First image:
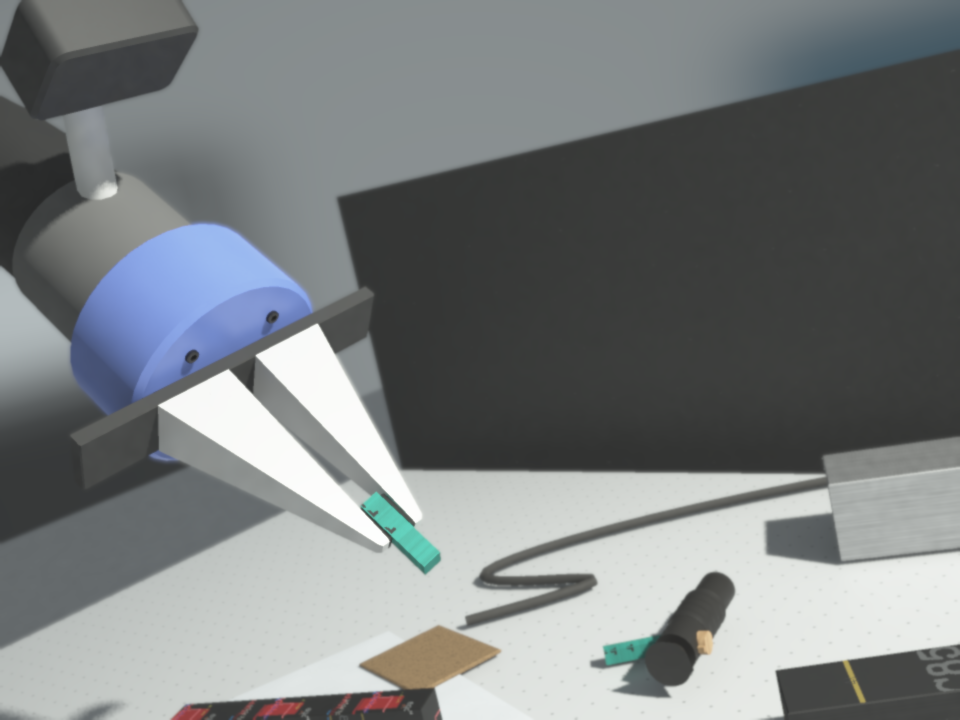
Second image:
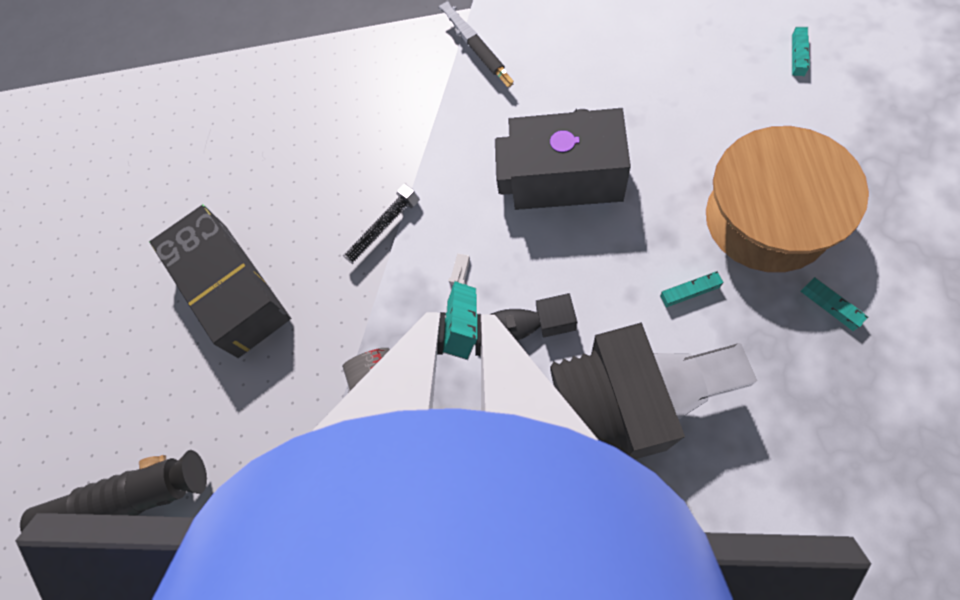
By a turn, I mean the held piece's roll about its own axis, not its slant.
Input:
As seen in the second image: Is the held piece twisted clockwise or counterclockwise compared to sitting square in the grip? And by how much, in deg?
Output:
Clockwise, 17 deg
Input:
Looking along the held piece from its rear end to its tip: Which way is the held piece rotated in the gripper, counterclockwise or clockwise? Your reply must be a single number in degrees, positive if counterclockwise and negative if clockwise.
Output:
-17
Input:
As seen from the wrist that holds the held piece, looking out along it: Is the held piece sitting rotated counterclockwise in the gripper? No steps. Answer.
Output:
No
